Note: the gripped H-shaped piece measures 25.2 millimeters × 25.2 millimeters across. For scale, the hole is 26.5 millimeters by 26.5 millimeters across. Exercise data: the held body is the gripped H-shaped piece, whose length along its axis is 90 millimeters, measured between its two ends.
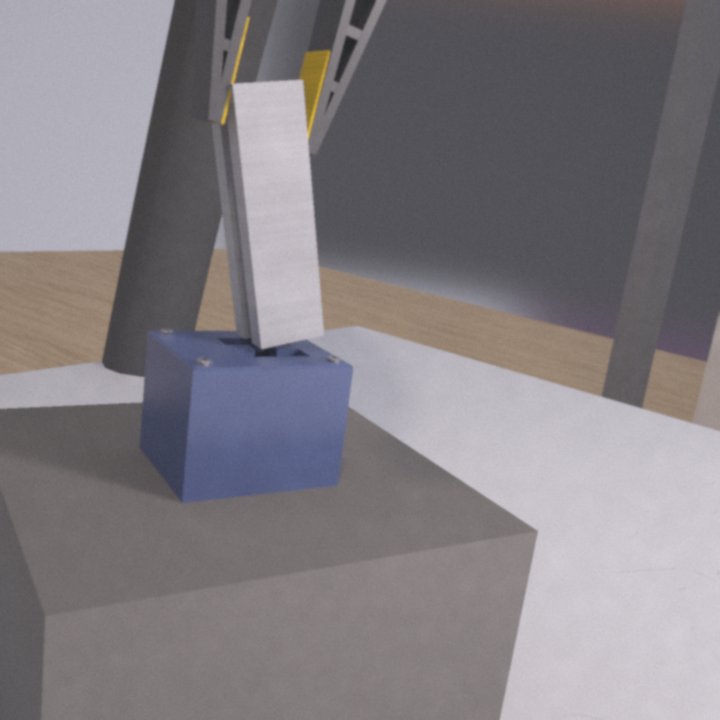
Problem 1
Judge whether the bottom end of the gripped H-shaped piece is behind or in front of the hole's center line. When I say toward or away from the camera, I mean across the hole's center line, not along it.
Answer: behind
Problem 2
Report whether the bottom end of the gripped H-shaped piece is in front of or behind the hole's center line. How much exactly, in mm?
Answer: behind, 7.9 mm
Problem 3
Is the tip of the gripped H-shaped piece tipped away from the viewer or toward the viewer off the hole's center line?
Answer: away
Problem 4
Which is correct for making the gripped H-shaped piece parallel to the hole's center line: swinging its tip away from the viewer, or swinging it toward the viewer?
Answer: toward
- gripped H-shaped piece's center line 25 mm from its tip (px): (272, 269)
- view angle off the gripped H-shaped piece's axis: 74°
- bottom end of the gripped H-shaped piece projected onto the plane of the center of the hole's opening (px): (278, 343)
